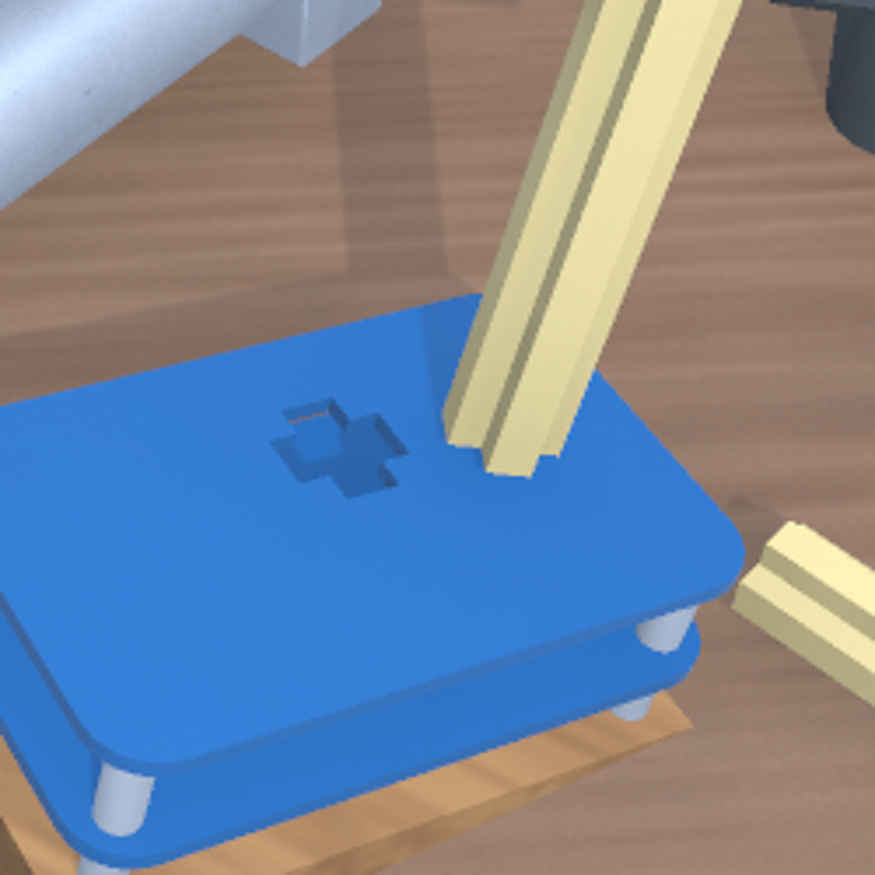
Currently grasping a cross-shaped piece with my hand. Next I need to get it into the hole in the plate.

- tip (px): [500, 434]

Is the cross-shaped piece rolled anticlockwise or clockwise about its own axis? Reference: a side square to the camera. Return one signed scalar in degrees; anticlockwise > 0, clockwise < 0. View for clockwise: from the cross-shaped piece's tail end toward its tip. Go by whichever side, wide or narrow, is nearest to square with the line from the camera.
21
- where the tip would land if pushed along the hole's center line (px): [494, 450]

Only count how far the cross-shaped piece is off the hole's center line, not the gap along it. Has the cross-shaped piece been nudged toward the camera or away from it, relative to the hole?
Away from it

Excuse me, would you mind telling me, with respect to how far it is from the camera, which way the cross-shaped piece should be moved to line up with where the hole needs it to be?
Nearer the camera
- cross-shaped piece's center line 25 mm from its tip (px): [567, 253]

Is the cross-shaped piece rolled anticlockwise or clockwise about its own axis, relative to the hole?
clockwise

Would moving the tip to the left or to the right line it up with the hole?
left

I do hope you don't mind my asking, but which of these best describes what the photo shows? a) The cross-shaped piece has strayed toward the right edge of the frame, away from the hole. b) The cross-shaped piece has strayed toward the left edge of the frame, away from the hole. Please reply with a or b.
a
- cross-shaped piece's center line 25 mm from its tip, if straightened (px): [567, 253]
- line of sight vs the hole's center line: 48 deg
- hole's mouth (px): [339, 447]

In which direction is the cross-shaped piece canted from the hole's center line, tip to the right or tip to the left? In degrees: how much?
0 deg
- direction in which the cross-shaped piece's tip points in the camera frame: [-0.16, 0.72, 0.68]

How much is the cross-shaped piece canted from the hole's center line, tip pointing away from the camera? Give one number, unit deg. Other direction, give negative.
0
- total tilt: 0 deg
